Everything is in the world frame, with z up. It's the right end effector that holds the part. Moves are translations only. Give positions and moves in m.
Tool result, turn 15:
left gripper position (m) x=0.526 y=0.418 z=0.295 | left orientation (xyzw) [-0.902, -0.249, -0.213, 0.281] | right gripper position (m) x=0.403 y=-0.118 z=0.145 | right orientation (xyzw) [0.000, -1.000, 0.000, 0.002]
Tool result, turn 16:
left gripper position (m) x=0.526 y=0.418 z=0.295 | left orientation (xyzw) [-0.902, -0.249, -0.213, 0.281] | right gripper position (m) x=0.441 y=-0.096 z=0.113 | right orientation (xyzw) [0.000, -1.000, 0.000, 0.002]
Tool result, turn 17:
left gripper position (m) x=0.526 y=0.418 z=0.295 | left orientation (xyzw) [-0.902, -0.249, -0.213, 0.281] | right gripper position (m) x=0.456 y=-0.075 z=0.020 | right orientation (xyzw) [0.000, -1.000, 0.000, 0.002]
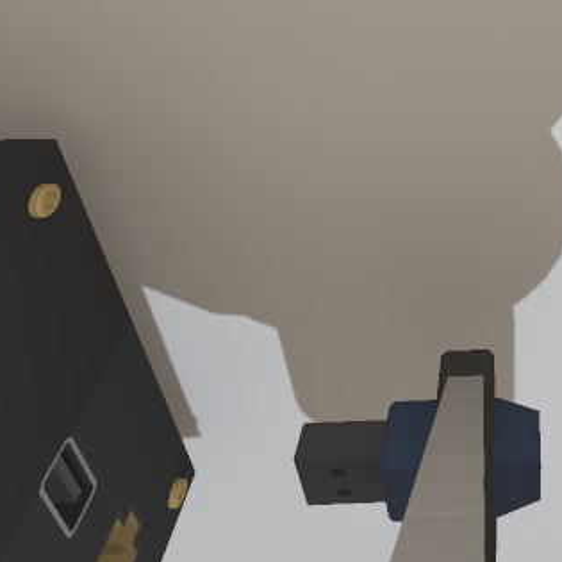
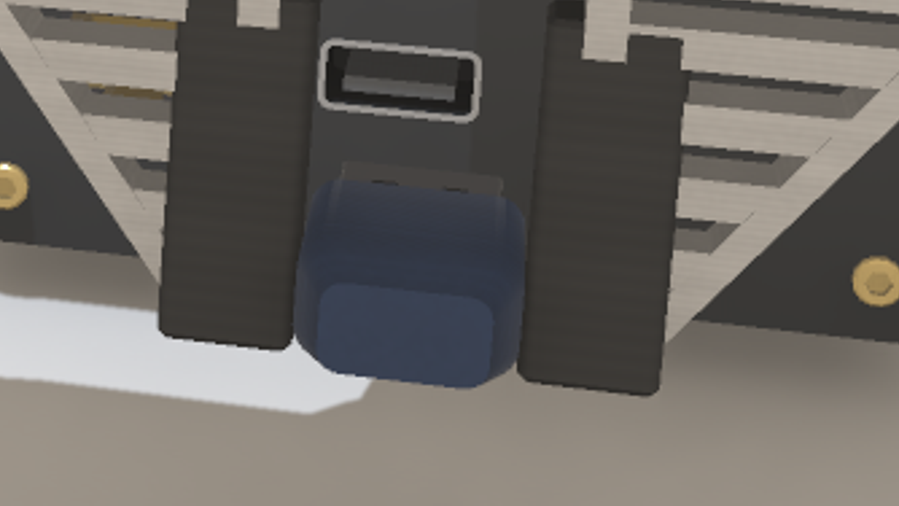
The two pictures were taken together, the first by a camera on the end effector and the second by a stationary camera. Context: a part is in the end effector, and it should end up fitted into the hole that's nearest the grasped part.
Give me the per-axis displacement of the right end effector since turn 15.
x=0.053 y=0.043 z=-0.125
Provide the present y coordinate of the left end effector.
0.418 m
